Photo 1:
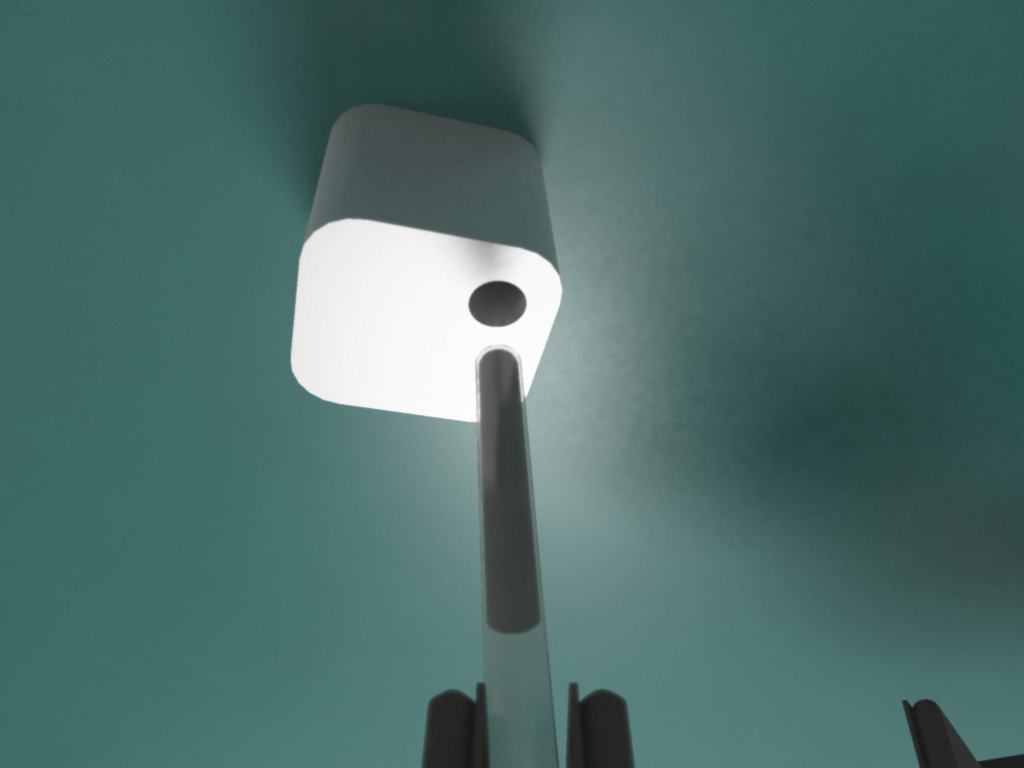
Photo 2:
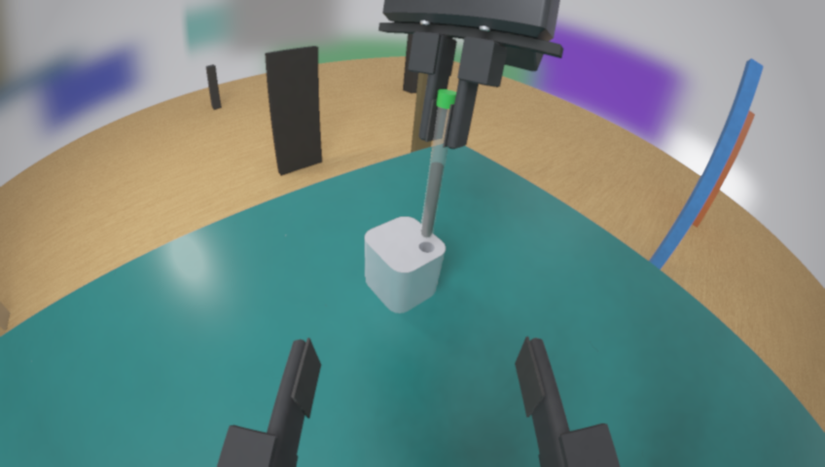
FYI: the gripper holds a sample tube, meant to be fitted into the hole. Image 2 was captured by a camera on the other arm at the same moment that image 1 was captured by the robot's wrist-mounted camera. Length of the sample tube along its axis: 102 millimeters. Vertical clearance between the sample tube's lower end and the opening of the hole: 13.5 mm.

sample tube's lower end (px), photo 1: [498, 359]
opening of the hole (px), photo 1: [497, 304]
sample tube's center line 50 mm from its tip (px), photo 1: [511, 582]
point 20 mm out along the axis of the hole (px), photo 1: [501, 370]
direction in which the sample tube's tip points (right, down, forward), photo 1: [-0.05, -0.68, 0.73]
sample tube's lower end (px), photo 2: [426, 235]
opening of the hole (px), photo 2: [426, 247]
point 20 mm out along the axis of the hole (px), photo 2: [430, 226]
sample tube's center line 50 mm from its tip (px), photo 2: [436, 173]
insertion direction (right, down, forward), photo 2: [-0.09, 0.75, 0.65]
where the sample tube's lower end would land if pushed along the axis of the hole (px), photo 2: [423, 248]
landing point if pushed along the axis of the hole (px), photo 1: [495, 316]
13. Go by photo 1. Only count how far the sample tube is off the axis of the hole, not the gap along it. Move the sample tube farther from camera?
No
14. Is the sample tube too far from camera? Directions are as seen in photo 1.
Yes
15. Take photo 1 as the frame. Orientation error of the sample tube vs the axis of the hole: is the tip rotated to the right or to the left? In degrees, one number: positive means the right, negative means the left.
0
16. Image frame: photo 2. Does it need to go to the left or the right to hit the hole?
right
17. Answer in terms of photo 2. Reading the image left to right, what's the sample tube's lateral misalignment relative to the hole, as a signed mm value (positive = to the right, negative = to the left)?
-2 mm
